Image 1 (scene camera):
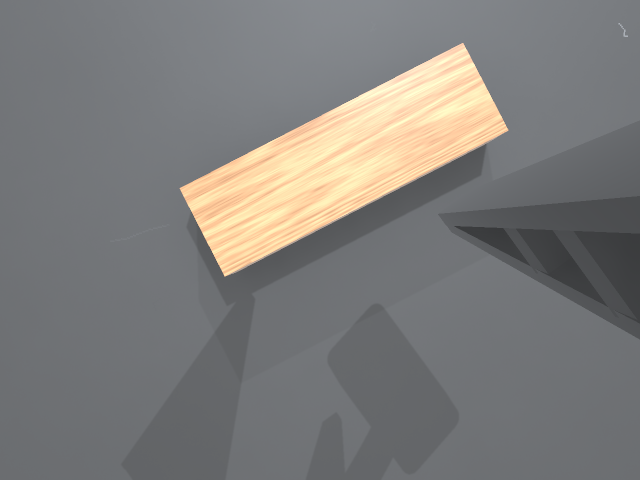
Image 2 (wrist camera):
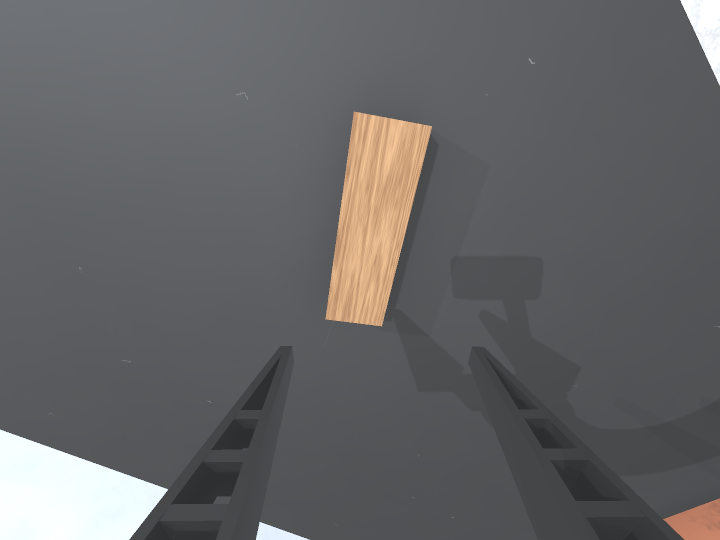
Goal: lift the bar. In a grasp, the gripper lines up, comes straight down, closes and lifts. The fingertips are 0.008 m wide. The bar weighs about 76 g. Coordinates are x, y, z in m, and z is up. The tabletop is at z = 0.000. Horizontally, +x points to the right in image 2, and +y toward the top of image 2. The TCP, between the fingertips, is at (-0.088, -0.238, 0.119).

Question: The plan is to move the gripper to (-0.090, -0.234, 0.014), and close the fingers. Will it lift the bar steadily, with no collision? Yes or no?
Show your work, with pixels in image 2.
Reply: Open fingertips: (319, 235) and (413, 236)
Their height above the table: 0.014 m
Way in: clear.
The fingers overlap it by 0.008 m from their tips.
Width at the pads: 0.043 m
Once gripped, the pads press on it about 10° from head-on.
Weight: about 76 g
Center of mass: (369, 231), 0.002 m horizontally from the middle of where it's gripped
The pads can hold that.
Answer: Yes

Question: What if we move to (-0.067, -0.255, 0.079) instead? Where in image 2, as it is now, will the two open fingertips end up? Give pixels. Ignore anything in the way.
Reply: (354, 321) and (478, 321)

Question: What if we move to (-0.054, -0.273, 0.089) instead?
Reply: (381, 363) and (505, 363)

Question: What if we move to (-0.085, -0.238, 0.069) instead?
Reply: (317, 282) and (441, 283)

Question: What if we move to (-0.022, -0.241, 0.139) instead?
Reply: (506, 411) and (712, 410)

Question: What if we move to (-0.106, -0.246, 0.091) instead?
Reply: (266, 321) and (405, 322)

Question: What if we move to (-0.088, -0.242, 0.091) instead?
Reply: (306, 315) and (446, 316)

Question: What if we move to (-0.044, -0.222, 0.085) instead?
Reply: (407, 267) and (551, 268)
